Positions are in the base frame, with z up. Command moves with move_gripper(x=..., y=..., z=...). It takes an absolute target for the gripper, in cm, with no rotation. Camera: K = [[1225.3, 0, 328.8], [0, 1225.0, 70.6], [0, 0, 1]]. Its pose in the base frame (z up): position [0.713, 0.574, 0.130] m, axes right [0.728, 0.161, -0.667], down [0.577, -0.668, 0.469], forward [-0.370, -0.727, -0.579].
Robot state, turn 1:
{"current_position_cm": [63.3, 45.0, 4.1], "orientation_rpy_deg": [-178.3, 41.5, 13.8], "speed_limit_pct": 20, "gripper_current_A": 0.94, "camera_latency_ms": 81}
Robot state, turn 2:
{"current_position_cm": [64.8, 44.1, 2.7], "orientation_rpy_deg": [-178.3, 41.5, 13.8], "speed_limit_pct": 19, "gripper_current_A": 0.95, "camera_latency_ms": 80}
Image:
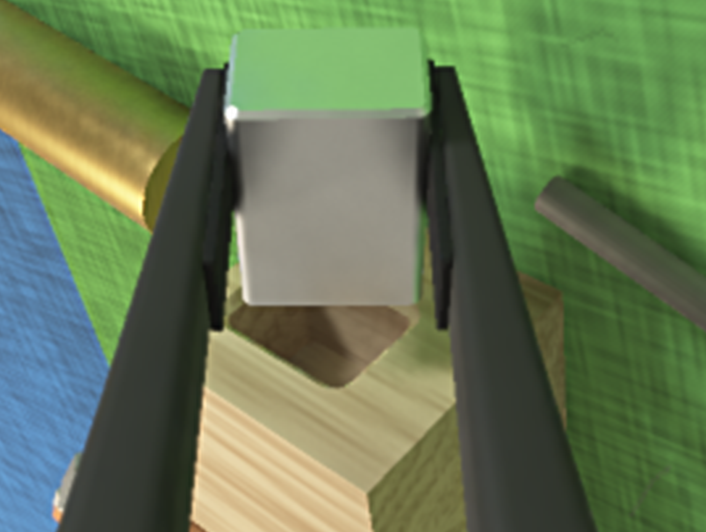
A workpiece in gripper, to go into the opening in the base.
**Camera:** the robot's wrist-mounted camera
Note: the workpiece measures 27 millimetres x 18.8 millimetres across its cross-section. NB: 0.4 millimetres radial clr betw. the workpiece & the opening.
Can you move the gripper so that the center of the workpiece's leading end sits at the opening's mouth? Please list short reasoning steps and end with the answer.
Now at [64.8, 44.1, 2.7]
Move by [-0.3, -2.3, -0.4]
x: 64.8 - 0.3 = 64.5
y: 44.1 - 2.3 = 41.8
z: 2.7 - 0.4 = 2.3
So: move_gripper(x=64.5, y=41.8, z=2.3)
